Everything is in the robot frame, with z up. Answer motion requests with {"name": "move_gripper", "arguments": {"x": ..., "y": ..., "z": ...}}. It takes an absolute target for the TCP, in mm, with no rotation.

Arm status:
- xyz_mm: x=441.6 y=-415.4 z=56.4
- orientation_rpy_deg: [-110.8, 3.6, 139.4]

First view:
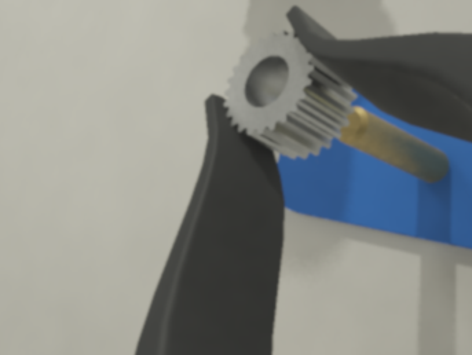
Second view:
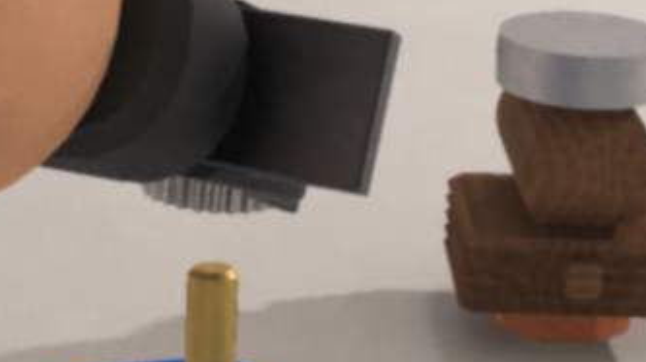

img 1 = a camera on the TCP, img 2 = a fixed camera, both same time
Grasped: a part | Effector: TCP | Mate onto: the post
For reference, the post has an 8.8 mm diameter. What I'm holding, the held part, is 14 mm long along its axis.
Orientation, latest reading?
[-110.8, 3.6, 139.4]

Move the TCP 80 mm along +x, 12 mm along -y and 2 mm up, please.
{"name": "move_gripper", "arguments": {"x": 521.6, "y": -427.4, "z": 58.4}}

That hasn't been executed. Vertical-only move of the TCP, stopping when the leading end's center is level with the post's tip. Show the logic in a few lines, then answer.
Now at x=441.6 y=-415.4 z=56.4
Move by x=0.0 y=0.0 z=-12.6
x: 441.6 + 0.0 = 441.6
y: -415.4 + 0.0 = -415.4
z: 56.4 - 12.6 = 43.8
Final answer: {"name": "move_gripper", "arguments": {"x": 441.6, "y": -415.4, "z": 43.8}}
